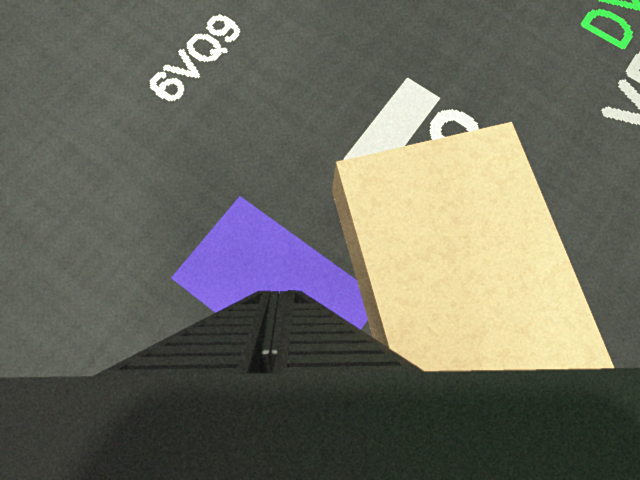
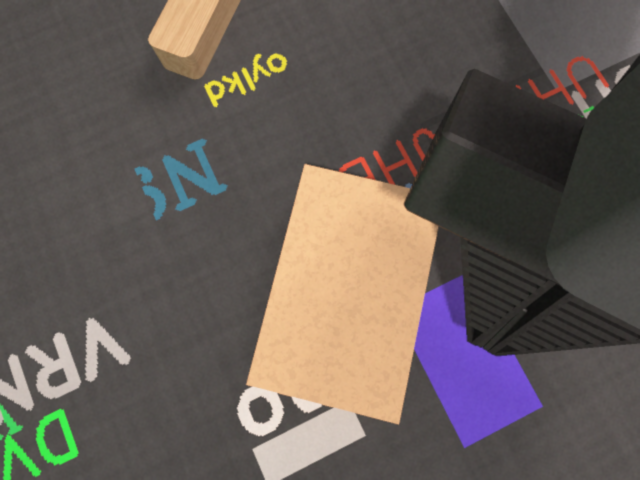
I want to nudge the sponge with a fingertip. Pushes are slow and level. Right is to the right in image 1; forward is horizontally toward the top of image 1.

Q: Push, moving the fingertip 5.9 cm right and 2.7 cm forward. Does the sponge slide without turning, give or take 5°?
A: No

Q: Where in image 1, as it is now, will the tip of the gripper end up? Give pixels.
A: (456, 218)

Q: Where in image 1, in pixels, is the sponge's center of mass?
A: (457, 284)

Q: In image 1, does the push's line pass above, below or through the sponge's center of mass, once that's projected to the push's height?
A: Above it

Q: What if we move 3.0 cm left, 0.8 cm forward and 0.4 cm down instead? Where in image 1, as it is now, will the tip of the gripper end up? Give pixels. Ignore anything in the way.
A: (190, 277)
